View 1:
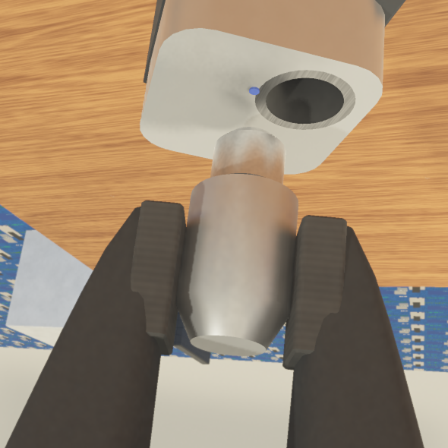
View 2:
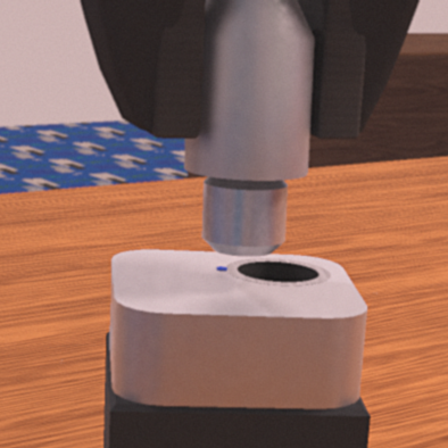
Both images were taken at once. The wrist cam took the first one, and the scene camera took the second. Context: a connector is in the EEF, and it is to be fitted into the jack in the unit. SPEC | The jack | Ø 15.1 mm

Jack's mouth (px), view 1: [304, 102]
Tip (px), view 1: [250, 141]
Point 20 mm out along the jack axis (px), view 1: [297, 193]
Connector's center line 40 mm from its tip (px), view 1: [230, 327]
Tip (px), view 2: [243, 250]
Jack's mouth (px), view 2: [278, 271]
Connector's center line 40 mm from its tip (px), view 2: [251, 14]
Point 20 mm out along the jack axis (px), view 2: [285, 163]
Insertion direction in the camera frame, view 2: [-0.08, 0.93, 0.35]
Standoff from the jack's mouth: 5.9 mm
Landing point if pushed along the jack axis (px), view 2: [241, 282]
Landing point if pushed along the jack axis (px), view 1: [253, 117]

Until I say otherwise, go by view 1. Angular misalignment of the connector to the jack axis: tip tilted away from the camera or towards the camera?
Away

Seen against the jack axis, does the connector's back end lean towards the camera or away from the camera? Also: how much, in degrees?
Towards, 2°

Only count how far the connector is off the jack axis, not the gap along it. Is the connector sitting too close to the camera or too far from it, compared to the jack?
Too far

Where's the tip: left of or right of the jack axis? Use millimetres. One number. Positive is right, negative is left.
-9.9

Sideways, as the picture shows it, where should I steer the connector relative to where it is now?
Further right

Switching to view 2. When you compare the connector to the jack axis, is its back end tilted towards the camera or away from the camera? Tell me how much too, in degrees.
Away, 2°

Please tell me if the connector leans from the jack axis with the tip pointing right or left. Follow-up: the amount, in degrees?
Right, 1°
